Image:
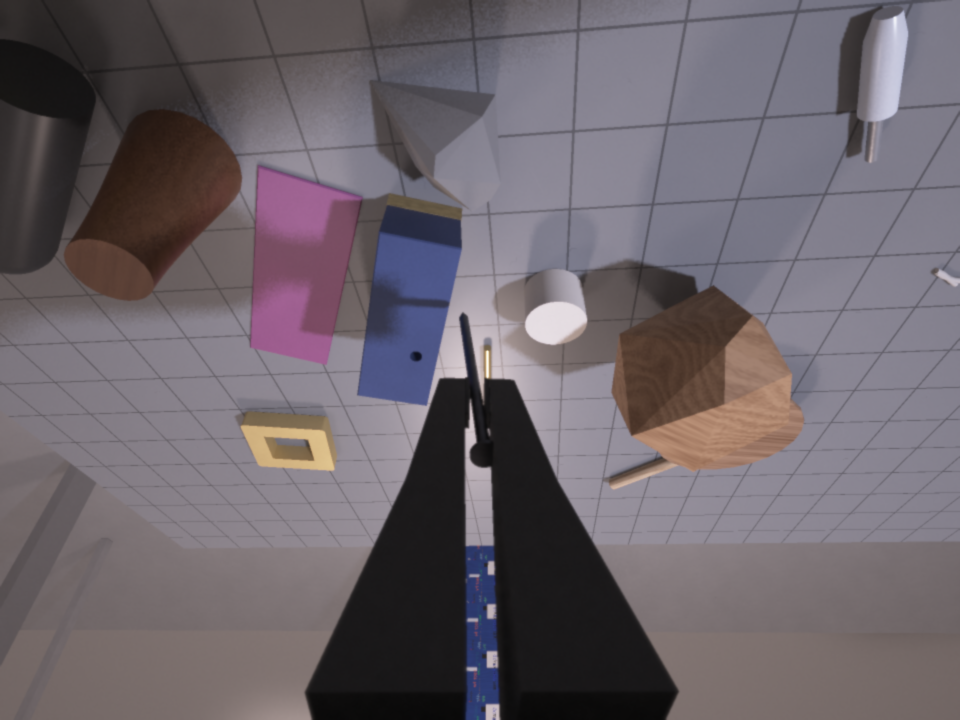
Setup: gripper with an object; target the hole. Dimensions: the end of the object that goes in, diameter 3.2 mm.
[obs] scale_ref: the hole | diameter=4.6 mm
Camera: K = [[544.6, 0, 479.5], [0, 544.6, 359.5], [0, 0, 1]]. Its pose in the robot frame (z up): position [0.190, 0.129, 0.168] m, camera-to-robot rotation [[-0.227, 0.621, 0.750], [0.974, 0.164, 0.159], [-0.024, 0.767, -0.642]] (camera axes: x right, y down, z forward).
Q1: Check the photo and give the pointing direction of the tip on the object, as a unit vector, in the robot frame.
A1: [0.38, -0.03, -0.92]
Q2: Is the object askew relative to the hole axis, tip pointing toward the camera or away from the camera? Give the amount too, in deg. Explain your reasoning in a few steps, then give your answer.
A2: If it were straight, the object would be seen about 29° from end-on
It's seen about 24° from end-on
Its rear end leans 29 - 24 = 5° toward the camera, so its tip points away from the camera
=> Away, 5°
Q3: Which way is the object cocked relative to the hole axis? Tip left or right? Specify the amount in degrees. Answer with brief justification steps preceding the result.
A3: Tip at (462, 312)
50 mm back along its center line: (474, 389)
If it were straight, that would be at (465, 402)
The difference has a component of 7.9 px right
At about 3.78 px/mm, that's 7.9 / 3.78 = 2.1 mm
Its rear end leans asin(2.1 / 50) = 2° that way, so its tip points left
=> Left, 2°
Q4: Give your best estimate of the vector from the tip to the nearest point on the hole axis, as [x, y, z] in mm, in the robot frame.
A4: [24.0, -12.4, 7.3]
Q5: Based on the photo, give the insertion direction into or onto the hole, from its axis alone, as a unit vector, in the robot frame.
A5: [0.29, 0.00, -0.96]
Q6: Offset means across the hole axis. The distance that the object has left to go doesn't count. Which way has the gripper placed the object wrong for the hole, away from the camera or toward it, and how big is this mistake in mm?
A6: Toward the camera, 23.0 mm.
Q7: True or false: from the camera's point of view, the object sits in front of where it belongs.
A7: True
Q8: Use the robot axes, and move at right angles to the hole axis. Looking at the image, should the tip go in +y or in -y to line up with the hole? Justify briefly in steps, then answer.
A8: Move right ≈ -16.0 mm, along [-0.14, 0.99, -0.04]
Move away from the camera ≈ 23.0 mm, along [0.95, 0.15, 0.29]
y: -16.0 × 0.99 + 23.0 × 0.15 = -12.4 mm
=> -y
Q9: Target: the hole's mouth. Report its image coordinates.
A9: (415, 356)
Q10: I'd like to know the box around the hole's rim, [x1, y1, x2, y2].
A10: [409, 351, 422, 361]
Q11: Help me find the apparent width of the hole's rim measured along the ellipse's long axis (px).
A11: 12 px
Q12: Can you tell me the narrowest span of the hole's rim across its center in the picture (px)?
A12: 10 px
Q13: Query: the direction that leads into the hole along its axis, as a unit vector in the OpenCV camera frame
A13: [-0.04, -0.55, 0.83]
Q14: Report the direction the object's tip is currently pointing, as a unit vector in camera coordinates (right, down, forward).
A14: [-0.09, -0.48, 0.87]
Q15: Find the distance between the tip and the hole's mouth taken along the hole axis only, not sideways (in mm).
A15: 6.6 mm
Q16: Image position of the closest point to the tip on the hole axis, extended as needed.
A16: (415, 366)
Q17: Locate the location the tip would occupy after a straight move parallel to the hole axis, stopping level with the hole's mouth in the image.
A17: (462, 303)
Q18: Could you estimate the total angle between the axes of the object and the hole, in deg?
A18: 6°
